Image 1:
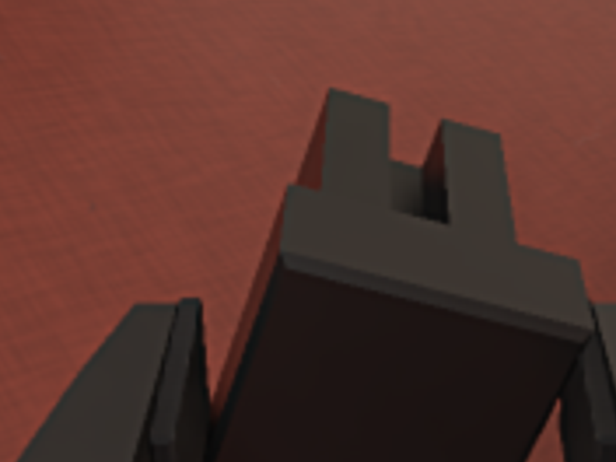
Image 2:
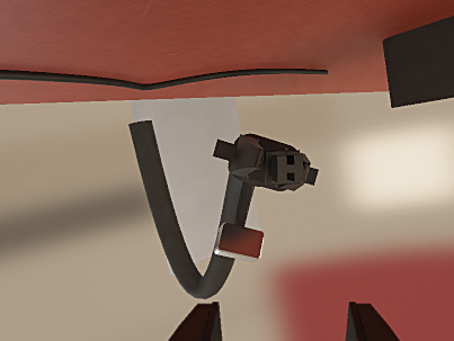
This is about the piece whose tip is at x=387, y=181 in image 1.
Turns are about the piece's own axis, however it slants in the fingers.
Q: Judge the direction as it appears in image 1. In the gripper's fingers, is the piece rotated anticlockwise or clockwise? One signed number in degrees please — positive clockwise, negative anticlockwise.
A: 18
